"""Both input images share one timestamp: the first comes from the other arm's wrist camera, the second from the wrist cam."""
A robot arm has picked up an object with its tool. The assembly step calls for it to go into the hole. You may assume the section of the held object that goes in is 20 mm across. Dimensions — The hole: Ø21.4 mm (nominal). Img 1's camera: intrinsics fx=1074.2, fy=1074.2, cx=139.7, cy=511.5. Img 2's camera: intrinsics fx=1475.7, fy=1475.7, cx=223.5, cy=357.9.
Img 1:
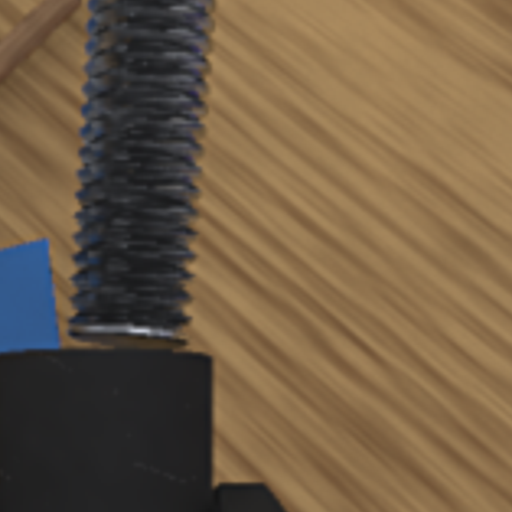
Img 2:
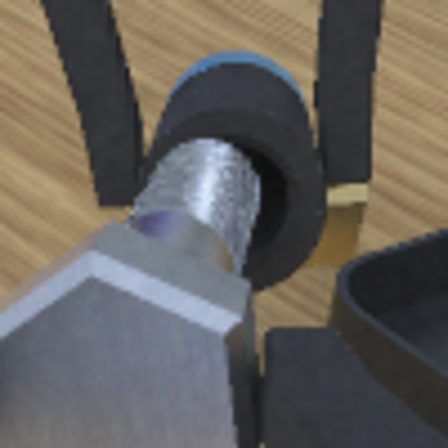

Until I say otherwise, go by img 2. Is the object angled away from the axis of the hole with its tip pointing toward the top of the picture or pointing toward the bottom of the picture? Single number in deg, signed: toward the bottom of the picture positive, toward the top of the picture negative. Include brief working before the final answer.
Tip at (207, 190)
50 mm back along its center line: (174, 264)
If it were straight, that would be at (197, 257)
The difference has a component of 6.5 px toward the bottom of the picture
At about 6.49 px/mm, that's 6.5 / 6.49 = 1.0 mm
Its tail end leans asin(1.0 / 50) = 1° that way, so its tip points toward the top of the picture
Answer: -1
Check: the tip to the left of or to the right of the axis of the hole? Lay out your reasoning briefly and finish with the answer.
Tip at (207, 190), hole at (231, 203)
Gap along the axis ≈ 2.0 mm
Pushed straight in, it lands at (207, 188)
Its miss has a component of 24.5 px to the left
Scale that way ≈ 5.45 px/mm
Offset = 24.5 / 5.45 = 4.5 mm
Answer: Left
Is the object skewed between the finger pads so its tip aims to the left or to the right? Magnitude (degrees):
Right, 7°
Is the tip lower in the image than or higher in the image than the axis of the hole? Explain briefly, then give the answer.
Tip at (207, 190), hole at (231, 203)
Gap along the axis ≈ 2.0 mm
Pushed straight in, it lands at (207, 188)
Its miss has a component of 15.2 px toward the top of the picture
Scale that way ≈ 5.37 px/mm
Offset = 15.2 / 5.37 = 2.8 mm
Answer: Higher
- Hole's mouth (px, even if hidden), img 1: (102, 356)
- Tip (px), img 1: (128, 342)
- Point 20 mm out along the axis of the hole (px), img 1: (102, 229)
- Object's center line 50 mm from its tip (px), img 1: (151, 14)
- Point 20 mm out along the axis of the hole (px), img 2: (230, 228)
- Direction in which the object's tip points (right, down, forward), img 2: [0.09, -0.33, 0.94]
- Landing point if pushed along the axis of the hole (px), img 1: (128, 355)
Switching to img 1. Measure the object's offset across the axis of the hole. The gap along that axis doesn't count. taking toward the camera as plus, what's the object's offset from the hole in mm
+3.4 mm
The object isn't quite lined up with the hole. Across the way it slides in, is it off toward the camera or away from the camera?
toward
